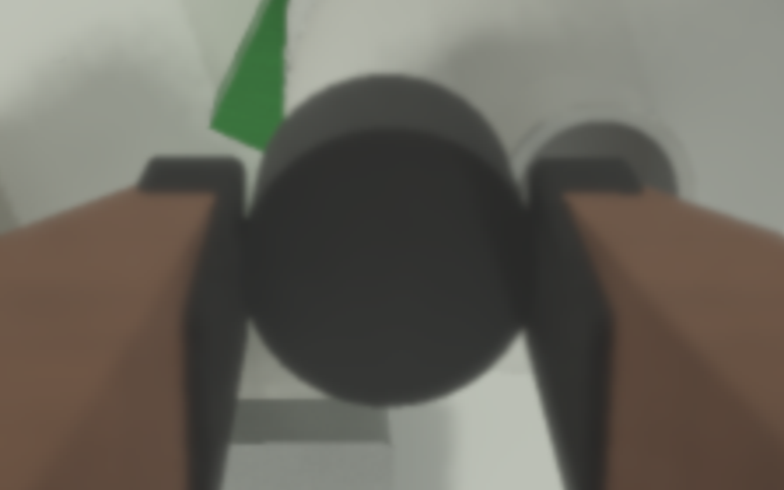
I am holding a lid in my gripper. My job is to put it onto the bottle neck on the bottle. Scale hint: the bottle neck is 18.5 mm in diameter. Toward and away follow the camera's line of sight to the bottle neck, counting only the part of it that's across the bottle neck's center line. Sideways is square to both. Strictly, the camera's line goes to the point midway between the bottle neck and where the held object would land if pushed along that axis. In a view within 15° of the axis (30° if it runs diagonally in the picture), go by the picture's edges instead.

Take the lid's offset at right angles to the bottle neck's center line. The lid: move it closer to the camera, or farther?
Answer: Farther
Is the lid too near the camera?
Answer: Yes
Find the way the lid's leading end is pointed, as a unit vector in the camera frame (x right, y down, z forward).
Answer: [0.03, -0.27, 0.96]
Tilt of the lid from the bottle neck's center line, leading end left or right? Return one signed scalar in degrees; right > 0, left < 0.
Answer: 2
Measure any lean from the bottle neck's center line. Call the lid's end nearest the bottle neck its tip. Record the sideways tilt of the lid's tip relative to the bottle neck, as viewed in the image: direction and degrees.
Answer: Right, 2°
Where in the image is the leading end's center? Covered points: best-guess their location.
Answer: (384, 198)
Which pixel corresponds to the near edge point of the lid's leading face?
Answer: (334, 82)
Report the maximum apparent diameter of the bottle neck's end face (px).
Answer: 200 px
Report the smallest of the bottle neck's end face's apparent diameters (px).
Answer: 184 px
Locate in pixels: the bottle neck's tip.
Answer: (597, 198)
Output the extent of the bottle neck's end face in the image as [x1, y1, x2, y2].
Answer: [499, 102, 695, 290]
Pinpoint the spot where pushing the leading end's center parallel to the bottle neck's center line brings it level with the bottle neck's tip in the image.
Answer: (383, 192)
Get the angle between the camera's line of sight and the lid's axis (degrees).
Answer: 18 degrees
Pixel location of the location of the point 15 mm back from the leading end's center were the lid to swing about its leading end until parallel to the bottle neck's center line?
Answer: (395, 255)
